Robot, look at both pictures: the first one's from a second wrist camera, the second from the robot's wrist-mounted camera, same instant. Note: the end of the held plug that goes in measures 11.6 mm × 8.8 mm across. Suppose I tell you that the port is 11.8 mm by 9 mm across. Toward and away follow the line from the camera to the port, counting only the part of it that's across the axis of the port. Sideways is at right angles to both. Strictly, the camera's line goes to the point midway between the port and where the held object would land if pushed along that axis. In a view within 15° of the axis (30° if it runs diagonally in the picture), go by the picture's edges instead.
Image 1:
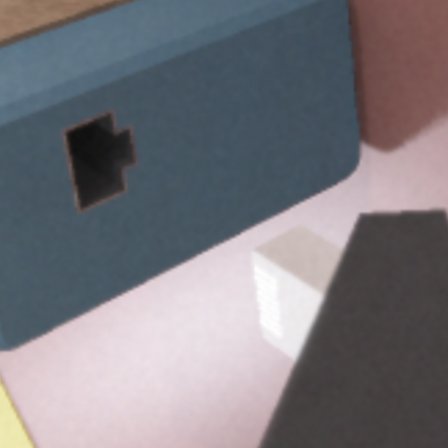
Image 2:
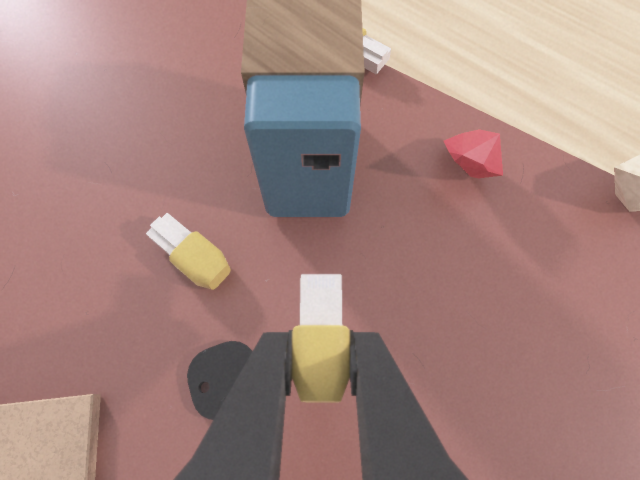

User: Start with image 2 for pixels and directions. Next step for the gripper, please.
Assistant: It's lined up and straight, so guide it straight in.
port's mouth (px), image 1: (95, 161)
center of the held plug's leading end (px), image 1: (279, 280)
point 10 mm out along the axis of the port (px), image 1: (136, 187)
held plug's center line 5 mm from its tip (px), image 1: (308, 298)
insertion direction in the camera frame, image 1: [-0.69, -0.27, 0.68]
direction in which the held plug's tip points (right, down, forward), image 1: [-0.69, -0.27, 0.67]
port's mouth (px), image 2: (321, 160)
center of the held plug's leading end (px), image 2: (321, 277)
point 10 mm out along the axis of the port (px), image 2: (321, 187)
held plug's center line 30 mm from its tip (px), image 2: (320, 385)
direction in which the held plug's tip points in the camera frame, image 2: [0.00, -0.93, 0.37]
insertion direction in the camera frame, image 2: [0.00, -0.93, 0.37]
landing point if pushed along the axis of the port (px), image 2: (321, 160)
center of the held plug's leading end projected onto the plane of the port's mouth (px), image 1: (95, 161)
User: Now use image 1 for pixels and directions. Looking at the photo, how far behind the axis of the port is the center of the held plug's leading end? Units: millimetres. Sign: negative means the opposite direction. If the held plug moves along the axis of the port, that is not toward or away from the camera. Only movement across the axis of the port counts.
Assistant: 0
